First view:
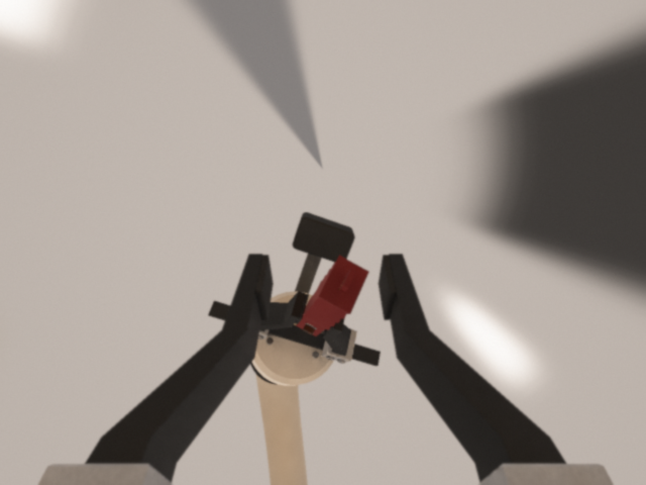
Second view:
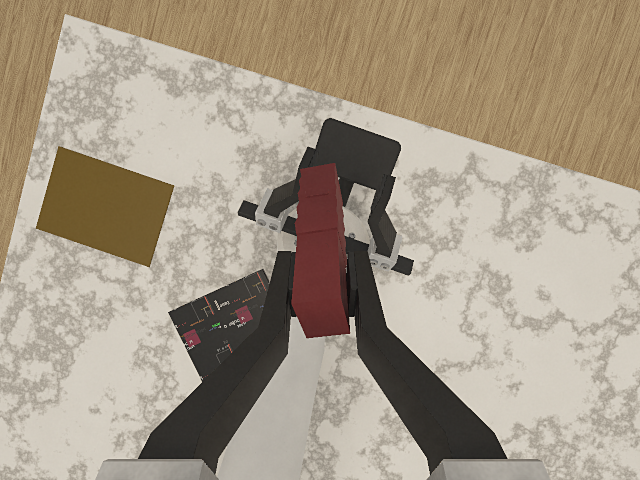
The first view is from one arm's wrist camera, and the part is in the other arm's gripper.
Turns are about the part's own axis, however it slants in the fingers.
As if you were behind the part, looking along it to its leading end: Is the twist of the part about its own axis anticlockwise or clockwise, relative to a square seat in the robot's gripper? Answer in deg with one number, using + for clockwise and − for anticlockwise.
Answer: -11
